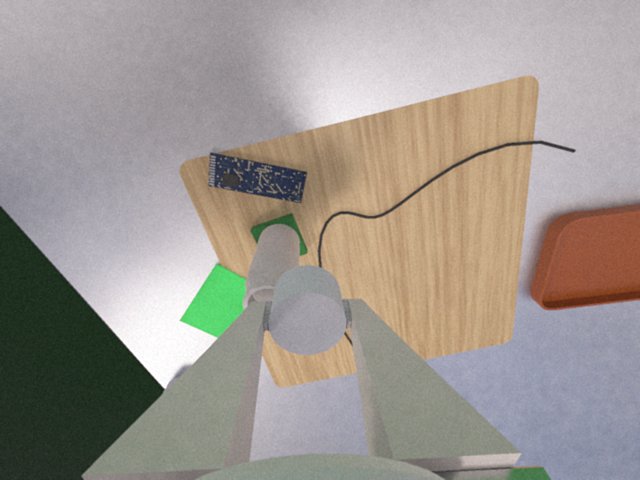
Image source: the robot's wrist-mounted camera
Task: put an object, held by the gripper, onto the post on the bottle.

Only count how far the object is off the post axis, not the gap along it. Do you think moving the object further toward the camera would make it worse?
Yes
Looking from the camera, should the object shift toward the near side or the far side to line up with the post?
Far side
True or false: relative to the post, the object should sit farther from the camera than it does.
True
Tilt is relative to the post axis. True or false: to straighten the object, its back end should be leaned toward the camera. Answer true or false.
false
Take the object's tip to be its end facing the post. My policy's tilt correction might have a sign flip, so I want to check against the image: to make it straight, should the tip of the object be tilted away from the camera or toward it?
The tip should be tilted toward the camera.
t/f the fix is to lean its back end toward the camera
false
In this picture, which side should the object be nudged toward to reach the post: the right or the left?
It should be nudged toward the left.
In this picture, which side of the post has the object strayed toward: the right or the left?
It has strayed toward the right.
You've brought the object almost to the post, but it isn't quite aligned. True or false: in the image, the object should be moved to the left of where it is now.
True
